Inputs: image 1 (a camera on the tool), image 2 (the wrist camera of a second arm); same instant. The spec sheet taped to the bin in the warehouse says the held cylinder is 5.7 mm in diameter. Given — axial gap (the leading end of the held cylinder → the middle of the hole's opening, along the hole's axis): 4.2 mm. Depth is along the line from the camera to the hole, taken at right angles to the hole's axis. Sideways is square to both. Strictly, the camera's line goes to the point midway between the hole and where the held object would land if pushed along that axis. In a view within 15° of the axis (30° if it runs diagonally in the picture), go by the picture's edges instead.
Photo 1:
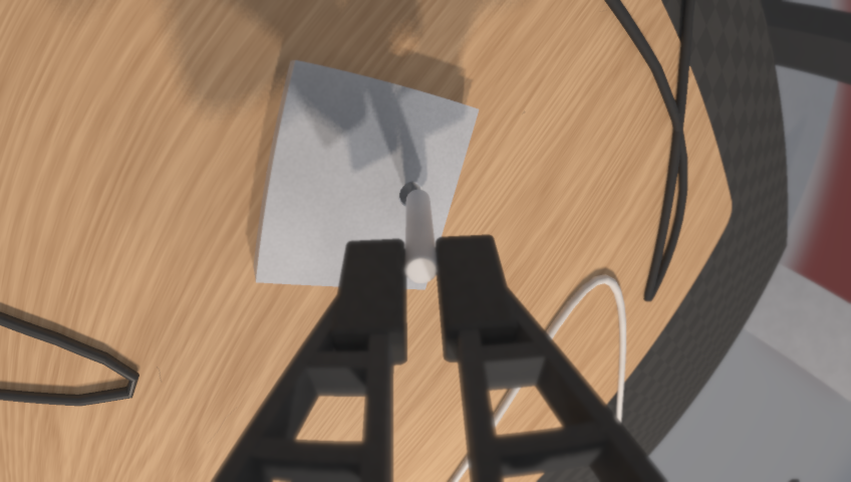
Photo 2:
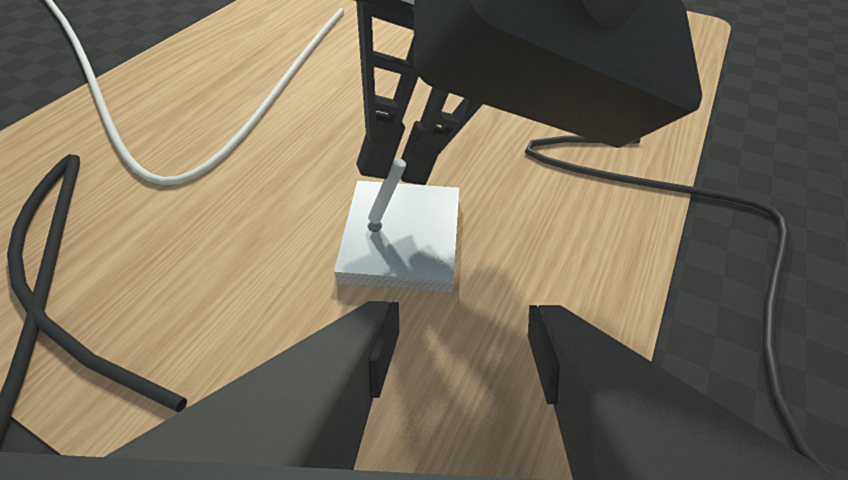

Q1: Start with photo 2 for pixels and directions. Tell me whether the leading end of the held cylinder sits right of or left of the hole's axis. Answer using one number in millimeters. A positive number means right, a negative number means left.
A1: 0
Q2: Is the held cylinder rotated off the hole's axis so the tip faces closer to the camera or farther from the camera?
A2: Closer
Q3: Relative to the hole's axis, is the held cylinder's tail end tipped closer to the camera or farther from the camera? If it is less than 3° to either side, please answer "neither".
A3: Farther
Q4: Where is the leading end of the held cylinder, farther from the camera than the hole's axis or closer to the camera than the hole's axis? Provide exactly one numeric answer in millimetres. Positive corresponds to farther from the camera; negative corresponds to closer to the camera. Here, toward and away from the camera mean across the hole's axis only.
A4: 0
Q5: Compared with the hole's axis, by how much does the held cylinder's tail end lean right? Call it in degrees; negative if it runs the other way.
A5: +23
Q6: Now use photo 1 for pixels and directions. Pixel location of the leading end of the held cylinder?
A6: (418, 199)
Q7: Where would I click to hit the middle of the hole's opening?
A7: (411, 194)
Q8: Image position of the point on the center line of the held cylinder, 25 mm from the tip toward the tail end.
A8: (420, 255)
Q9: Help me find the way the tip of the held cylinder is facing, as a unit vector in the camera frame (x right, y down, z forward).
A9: [-0.03, -0.50, 0.87]
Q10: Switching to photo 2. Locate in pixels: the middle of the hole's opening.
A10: (374, 226)
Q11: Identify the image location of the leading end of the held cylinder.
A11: (374, 219)
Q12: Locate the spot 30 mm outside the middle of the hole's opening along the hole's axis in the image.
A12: (368, 173)
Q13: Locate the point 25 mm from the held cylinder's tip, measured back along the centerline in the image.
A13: (395, 172)
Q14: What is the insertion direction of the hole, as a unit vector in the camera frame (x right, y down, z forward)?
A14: [-0.01, 0.64, 0.77]
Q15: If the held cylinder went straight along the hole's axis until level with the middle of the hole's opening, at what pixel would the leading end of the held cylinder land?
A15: (374, 225)
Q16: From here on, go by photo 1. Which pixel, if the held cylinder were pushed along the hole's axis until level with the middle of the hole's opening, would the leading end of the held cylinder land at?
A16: (411, 194)
